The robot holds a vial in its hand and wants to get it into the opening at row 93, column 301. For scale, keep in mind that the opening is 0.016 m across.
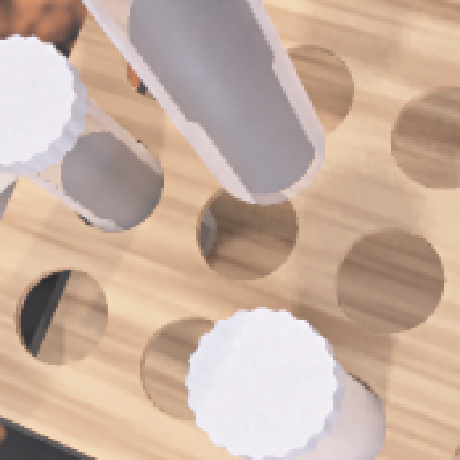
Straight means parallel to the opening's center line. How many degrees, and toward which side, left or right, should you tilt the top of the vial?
3 degrees, left

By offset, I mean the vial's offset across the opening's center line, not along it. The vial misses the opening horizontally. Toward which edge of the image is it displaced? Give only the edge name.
right

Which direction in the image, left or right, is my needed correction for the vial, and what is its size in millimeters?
Left, 3.0 mm

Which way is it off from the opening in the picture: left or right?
Right

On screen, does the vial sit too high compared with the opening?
No

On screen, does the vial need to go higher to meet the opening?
Yes

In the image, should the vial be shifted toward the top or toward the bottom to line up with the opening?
Toward the top
